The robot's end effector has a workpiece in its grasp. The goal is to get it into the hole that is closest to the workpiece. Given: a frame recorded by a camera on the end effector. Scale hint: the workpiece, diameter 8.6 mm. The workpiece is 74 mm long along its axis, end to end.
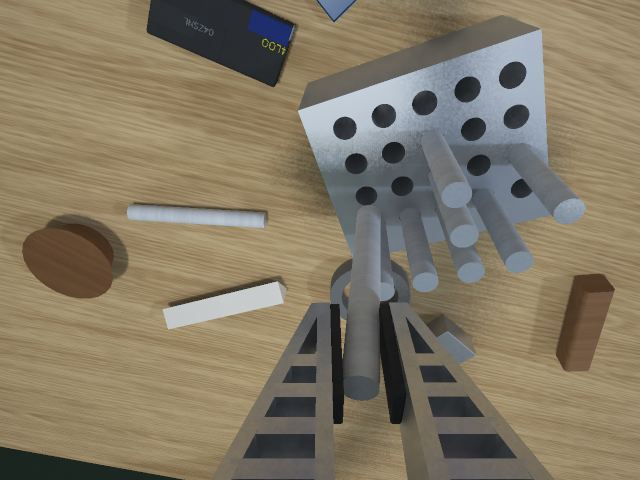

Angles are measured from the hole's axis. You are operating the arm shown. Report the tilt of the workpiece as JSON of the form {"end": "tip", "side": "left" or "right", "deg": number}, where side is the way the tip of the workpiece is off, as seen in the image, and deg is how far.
{"end": "tip", "side": "right", "deg": 4}
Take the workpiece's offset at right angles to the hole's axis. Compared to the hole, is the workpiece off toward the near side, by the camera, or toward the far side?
Toward the near side, 3 mm.
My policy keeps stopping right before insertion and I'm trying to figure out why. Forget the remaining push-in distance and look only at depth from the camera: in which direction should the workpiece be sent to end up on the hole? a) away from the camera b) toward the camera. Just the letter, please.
a
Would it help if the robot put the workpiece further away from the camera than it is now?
Yes
